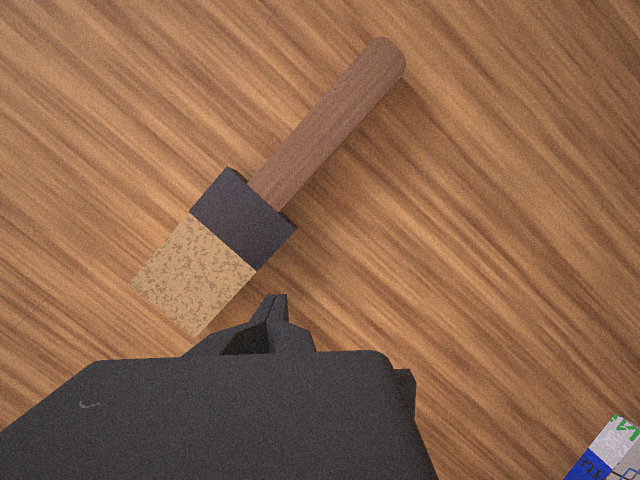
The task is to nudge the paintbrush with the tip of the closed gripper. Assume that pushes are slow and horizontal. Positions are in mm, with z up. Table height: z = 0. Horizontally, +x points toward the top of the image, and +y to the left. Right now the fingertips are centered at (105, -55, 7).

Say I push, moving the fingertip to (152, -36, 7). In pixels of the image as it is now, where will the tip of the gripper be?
(234, 213)

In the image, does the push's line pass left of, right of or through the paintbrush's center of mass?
Left of it

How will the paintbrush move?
It slides, and turns clockwise by about 20° (seen from above).

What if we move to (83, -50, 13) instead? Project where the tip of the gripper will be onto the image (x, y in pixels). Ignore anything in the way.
(265, 360)

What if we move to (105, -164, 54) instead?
(626, 384)
